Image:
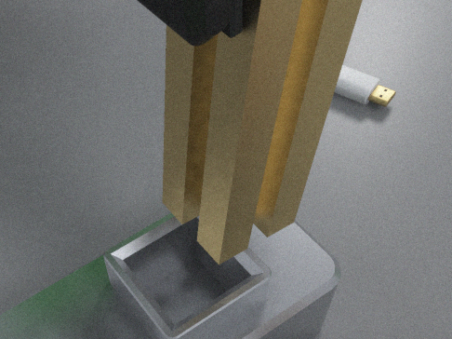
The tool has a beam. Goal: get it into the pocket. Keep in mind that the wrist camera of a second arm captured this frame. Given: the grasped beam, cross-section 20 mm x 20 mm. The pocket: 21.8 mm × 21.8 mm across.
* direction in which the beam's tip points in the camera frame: [-0.01, 0.57, 0.82]
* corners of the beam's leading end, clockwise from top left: (162, 202), (235, 166), (294, 222), (218, 264)
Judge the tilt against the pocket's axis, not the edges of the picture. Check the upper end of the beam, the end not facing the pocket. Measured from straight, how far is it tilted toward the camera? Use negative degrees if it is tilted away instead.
-3°
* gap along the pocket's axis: 15.1 mm
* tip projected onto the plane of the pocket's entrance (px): (225, 252)
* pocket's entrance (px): (185, 262)
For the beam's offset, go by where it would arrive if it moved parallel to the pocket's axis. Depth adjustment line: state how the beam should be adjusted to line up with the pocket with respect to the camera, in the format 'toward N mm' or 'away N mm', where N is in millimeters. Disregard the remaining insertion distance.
toward 2.9 mm
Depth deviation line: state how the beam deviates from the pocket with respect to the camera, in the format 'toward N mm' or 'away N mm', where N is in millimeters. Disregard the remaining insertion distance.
away 2.9 mm
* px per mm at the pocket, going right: 4.3
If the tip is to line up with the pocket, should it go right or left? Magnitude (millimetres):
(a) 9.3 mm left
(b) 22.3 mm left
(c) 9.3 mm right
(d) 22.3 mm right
a
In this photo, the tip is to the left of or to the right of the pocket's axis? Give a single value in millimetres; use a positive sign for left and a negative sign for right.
-9.3
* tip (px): (227, 212)
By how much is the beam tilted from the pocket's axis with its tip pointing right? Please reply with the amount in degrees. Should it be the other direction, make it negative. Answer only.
-4
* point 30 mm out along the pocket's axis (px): (181, 175)
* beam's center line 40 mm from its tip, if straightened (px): (236, 50)
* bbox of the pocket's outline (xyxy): [121, 211, 251, 320]
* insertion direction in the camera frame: [0.07, 0.53, 0.84]
